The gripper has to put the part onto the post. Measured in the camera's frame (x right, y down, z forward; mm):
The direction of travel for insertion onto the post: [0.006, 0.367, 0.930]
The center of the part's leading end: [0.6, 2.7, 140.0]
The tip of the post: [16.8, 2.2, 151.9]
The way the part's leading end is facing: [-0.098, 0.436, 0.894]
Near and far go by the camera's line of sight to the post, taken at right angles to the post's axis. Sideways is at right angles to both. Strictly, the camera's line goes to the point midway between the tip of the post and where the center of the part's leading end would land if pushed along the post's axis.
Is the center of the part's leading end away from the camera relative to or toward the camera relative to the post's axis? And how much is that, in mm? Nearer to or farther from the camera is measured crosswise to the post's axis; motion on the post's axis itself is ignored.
Toward, 7.2 mm
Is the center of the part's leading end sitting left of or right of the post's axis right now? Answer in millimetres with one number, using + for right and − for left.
-15.2
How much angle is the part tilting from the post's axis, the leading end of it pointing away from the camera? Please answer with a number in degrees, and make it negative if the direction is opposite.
-5.4
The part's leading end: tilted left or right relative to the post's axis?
Left
